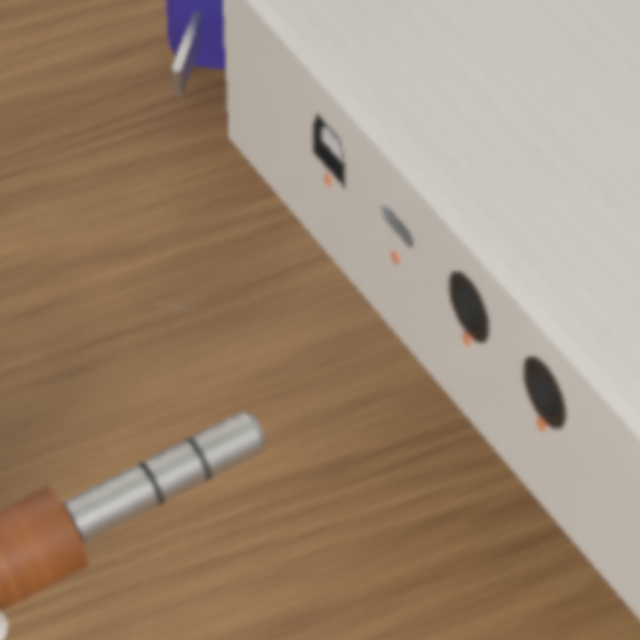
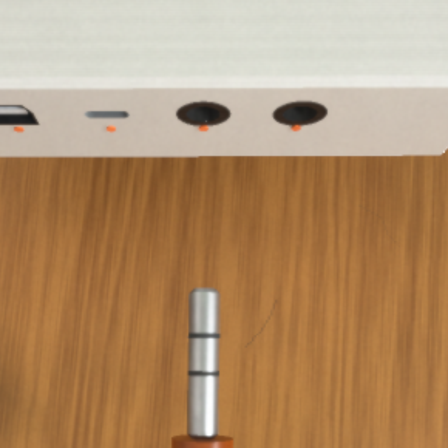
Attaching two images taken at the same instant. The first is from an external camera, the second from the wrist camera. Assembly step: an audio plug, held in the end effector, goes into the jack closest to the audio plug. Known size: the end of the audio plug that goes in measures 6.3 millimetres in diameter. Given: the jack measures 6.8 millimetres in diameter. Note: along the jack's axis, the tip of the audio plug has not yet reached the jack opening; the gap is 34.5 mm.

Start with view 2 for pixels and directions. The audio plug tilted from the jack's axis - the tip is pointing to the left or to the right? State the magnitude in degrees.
right, 1 deg
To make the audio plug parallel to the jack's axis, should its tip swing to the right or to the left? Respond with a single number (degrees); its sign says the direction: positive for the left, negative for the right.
1
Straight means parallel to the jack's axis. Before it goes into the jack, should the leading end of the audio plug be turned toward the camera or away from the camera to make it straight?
away
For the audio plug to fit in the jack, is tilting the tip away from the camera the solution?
Yes
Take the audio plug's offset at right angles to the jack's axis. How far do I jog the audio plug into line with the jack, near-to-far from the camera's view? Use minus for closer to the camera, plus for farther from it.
-5.9 mm
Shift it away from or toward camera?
Toward
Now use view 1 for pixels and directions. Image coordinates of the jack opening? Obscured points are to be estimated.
[468, 307]
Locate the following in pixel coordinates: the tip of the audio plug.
[257, 429]
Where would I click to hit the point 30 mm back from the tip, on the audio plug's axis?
[66, 526]
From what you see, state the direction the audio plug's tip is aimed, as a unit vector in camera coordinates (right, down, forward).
[0.86, -0.45, 0.22]
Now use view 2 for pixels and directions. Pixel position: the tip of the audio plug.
[204, 288]
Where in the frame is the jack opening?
[203, 114]
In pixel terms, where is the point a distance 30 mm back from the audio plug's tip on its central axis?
[202, 438]
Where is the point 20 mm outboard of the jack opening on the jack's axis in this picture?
[203, 210]
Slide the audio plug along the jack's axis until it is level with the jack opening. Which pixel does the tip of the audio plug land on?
[204, 127]
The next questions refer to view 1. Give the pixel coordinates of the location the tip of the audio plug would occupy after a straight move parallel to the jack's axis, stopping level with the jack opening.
[468, 337]
